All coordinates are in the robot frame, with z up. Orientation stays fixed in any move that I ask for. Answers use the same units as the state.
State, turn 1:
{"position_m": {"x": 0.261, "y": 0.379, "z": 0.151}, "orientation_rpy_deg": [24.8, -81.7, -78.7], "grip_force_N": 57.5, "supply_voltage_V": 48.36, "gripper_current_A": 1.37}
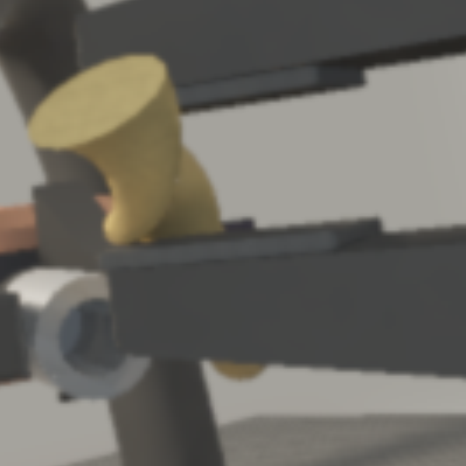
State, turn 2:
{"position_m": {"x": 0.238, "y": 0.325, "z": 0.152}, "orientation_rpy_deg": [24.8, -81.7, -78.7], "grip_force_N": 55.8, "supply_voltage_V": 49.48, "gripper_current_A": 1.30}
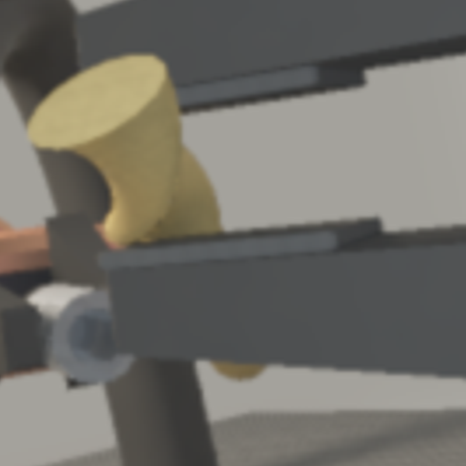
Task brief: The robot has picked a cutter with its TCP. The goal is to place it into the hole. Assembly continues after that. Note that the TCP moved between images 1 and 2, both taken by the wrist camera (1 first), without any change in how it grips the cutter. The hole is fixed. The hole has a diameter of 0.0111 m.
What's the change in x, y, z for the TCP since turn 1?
{"x": -0.023, "y": -0.054, "z": 0.001}
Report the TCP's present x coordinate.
0.238 m
